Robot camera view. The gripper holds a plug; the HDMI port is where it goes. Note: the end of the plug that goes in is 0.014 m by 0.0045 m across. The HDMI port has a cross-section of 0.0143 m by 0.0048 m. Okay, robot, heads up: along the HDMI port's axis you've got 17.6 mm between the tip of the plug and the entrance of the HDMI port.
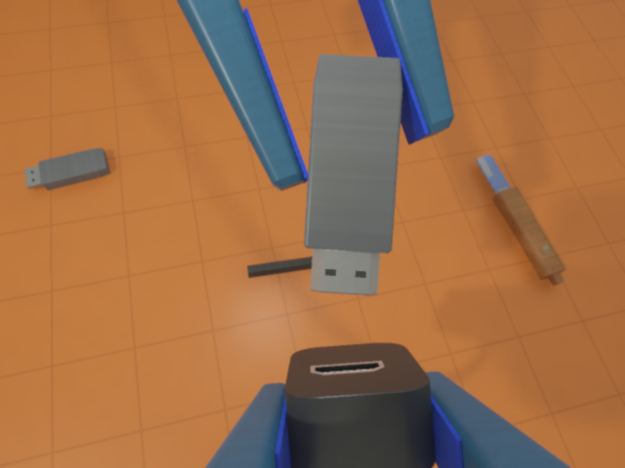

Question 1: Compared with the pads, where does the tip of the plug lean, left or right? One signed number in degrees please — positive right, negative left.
-24
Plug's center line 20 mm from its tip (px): (349, 197)

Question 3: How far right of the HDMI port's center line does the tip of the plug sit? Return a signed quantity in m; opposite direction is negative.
0.0005

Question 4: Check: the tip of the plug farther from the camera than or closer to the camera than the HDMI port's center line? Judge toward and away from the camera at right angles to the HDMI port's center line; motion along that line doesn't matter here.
Closer

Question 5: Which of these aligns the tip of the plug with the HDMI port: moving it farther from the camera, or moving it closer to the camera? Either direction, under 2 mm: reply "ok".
Farther
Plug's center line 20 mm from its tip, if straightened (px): (336, 197)
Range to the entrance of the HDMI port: 10.3 cm
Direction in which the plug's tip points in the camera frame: [-0.06, 1.00, 0.04]
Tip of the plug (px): (343, 292)

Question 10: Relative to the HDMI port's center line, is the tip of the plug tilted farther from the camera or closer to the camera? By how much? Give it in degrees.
1 degree farther

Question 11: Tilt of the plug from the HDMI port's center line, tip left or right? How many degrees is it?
8 degrees left

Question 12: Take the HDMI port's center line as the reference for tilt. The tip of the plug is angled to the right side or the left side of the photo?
It is angled to the left side.
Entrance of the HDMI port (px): (347, 368)
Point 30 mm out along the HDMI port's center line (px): (336, 233)
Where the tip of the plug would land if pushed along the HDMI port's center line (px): (350, 375)
